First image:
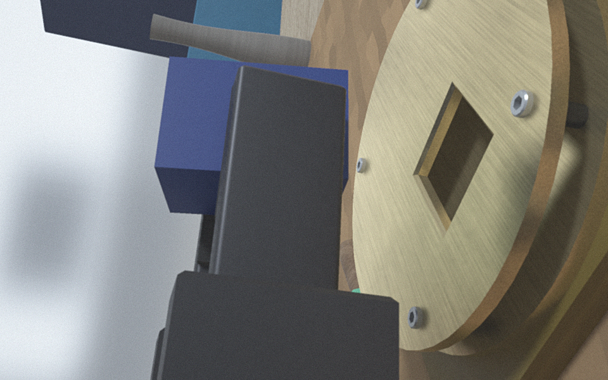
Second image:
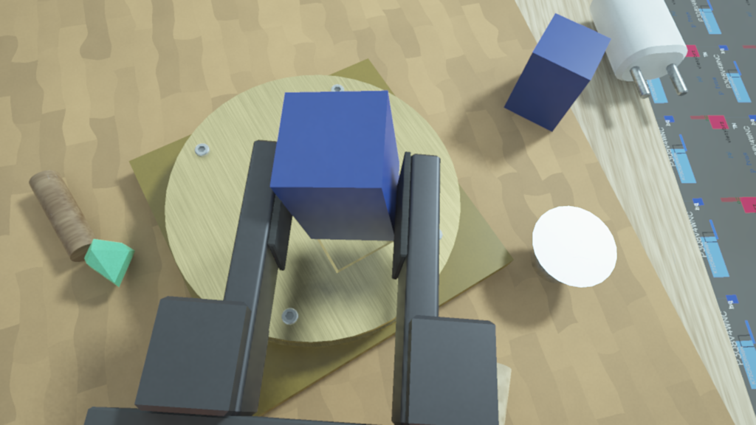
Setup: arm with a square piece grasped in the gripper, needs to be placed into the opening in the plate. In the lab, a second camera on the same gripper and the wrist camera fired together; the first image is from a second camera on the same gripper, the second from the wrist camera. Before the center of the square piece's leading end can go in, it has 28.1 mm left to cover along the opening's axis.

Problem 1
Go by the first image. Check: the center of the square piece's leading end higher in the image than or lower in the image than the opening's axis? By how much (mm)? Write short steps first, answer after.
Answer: Leading end at [339, 149], opening at [447, 157]
Gap along the axis ≈ 28.1 mm
Pushed straight in, it lands at [450, 170]
Its miss has a component of 12.3 px down in the image
Scale that way ≈ 4.16 px/mm
Offset = 12.3 / 4.16 = 3.0 mm
=> lower, 3.0 mm
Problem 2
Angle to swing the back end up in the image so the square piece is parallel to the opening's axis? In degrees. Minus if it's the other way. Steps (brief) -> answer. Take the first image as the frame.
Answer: Leading end at [339, 149]
30 mm back along its center line: [206, 141]
If it were straight, that would be at [208, 125]
The difference has a component of 16.2 px down in the image
At about 4.54 px/mm, that's 16.2 / 4.54 = 3.6 mm
Its back end leans asin(3.6 / 30) = 7° that way, so its leading end points up in the image
=> 7
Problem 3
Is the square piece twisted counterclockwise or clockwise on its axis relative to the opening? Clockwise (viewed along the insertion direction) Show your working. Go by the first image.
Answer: Across its leading end, its midline runs from [339, 202] to [339, 101]
Matched to the opening, that would run from [344, 179] to [335, 124]
So it's rolled about 35° clockwise
=> clockwise
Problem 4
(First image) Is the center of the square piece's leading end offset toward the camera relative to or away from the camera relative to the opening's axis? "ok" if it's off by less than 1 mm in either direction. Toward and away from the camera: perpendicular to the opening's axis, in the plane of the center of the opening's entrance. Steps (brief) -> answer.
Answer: The first image: leading end at [339, 149], opening at [447, 157]
The second image: leading end at [356, 200], opening at [351, 221]
Let g be the gap along the axis, d the offset away from the first image's camera, and s the offset downward in the first image
s ≈ 3.0 mm
In the first image it looks 23.9 mm out along the axis: 0.9 g + 0.44 d = 23.9
In the second image it looks 1.0 mm across the axis (right is positive): -0.85 d - 0.52 s = 1.0
Solving: g = 28.0 mm, d = -3.0 mm
=> toward
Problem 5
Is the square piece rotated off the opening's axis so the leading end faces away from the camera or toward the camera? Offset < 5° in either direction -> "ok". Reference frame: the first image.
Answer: toward
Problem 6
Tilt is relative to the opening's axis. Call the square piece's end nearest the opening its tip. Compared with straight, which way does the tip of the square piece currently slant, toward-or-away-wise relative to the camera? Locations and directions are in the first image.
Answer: Toward the camera
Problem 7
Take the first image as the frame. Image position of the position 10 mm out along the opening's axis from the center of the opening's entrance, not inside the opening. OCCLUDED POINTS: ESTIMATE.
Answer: [410, 150]
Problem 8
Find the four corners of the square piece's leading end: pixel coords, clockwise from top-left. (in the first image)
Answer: [348, 70], [348, 178], [331, 221], [332, 127]
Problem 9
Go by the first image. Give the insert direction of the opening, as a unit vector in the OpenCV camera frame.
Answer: [0.96, 0.16, 0.22]
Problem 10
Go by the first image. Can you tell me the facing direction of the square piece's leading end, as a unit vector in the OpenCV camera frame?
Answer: [1.00, 0.06, 0.08]
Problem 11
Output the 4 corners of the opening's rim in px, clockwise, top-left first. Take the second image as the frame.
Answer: [302, 209], [364, 178], [401, 234], [337, 269]
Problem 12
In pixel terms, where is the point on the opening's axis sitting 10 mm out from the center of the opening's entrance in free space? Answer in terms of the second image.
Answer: [352, 211]
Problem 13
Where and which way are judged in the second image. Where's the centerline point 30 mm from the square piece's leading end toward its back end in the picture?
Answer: [337, 154]
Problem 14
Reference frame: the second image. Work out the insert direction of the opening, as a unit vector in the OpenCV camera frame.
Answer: [-0.07, 0.39, 0.92]
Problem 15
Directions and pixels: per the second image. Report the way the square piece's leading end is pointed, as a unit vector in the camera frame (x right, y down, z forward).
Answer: [0.12, 0.37, 0.92]
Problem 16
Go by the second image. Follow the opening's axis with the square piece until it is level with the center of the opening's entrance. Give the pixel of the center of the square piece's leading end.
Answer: [354, 232]
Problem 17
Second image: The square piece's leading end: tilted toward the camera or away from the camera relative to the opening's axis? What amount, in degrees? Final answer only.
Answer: away, 2°
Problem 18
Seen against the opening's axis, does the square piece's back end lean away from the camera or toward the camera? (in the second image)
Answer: toward
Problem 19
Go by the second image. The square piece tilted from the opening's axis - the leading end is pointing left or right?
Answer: right
